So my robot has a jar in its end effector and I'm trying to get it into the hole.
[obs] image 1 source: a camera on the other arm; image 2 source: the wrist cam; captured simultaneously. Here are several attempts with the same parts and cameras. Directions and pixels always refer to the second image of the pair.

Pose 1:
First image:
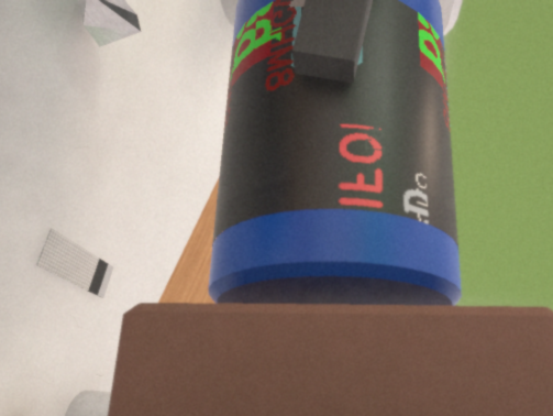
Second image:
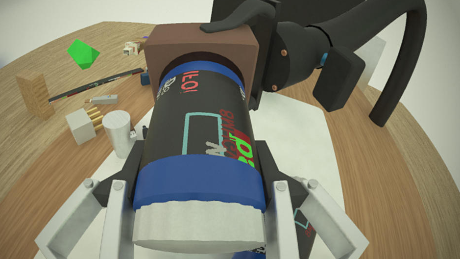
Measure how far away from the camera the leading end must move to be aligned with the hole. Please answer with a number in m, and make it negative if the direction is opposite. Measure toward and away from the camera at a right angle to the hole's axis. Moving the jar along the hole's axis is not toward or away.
0.0000
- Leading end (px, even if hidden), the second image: (201, 96)
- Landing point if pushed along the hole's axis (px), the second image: (201, 90)
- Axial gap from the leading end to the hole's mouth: 0.0067 m

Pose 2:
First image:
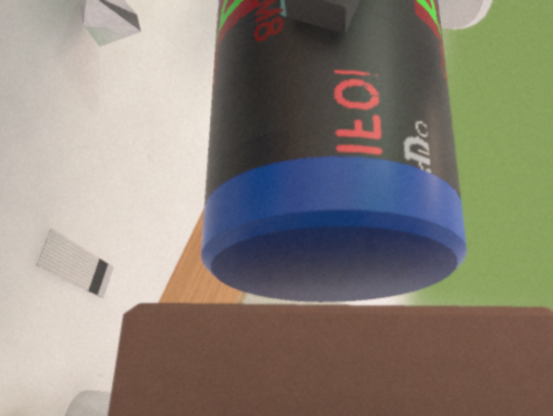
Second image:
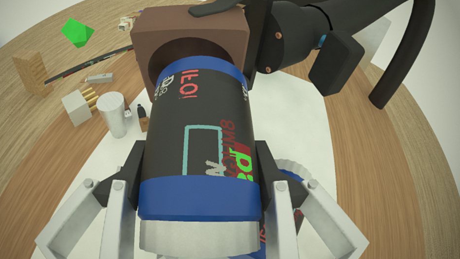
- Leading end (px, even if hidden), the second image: (201, 88)
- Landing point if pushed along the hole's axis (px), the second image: (202, 74)
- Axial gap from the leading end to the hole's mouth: 0.0128 m

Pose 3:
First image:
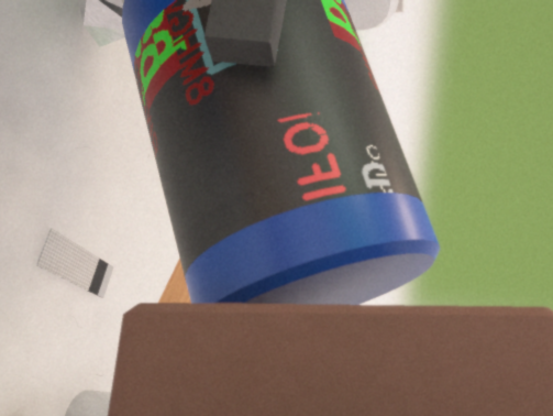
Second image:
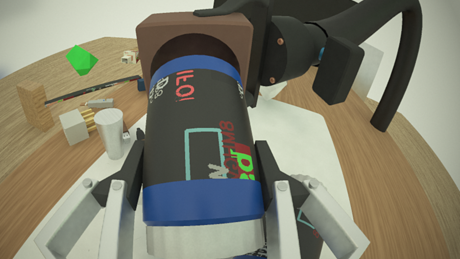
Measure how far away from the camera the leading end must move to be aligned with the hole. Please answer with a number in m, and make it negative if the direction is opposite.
-0.0022
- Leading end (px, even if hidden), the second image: (195, 86)
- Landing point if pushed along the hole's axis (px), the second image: (196, 79)
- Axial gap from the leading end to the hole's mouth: 0.0086 m
